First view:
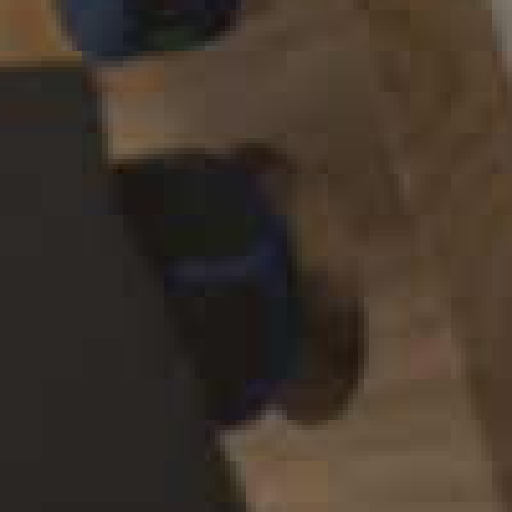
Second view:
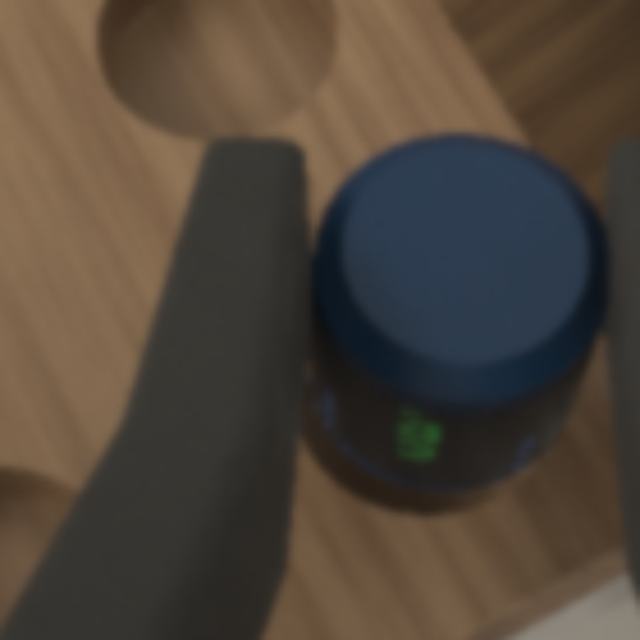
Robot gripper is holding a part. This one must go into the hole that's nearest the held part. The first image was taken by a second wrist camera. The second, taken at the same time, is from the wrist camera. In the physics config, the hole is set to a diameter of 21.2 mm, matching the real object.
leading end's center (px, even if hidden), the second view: x=442, y=376
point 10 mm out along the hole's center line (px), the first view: x=162, y=318
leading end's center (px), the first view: x=238, y=284
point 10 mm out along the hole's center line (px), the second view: x=425, y=345
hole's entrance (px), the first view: x=280, y=285
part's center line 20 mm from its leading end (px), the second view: x=462, y=271
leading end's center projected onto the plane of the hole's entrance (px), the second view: x=442, y=392
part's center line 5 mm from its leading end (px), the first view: x=177, y=295
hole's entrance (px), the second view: x=427, y=388
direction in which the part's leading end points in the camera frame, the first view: [0.90, -0.17, 0.39]

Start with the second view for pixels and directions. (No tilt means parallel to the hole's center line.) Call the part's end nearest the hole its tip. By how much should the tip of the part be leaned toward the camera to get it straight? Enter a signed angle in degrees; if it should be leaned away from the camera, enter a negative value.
-2°

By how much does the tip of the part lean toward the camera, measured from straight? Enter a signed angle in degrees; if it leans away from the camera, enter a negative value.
2°
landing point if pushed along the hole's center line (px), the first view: x=283, y=272

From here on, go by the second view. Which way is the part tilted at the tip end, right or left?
Left

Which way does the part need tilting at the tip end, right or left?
Right

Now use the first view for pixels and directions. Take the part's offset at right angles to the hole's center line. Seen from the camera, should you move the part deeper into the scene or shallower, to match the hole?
Deeper

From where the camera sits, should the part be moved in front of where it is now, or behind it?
behind
